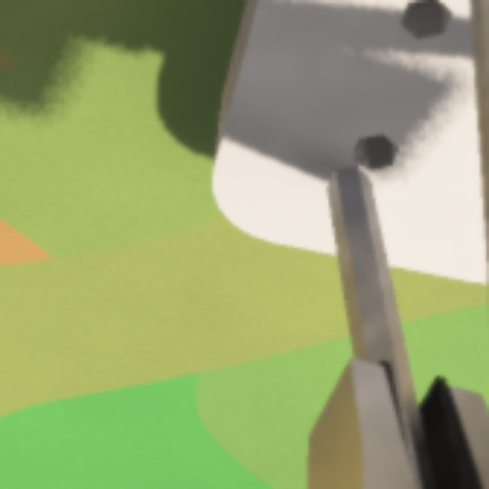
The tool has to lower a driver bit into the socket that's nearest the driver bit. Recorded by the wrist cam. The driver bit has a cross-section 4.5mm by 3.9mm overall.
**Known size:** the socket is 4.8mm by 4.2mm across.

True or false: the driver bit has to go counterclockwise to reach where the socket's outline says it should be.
True.
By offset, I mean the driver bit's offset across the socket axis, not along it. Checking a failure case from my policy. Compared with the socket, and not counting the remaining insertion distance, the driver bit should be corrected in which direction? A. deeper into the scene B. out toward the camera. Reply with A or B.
B
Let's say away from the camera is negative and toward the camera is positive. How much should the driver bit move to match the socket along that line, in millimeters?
+2.0 mm
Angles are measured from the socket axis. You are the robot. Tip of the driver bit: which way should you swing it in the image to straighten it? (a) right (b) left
a
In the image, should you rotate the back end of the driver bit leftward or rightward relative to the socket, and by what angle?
Leftward, 6°
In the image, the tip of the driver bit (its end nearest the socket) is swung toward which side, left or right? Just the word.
left
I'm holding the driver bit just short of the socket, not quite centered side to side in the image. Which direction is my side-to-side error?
Leftward.
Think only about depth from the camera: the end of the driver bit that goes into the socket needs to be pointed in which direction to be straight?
Toward the camera
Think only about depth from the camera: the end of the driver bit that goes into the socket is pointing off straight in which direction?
Away from the camera
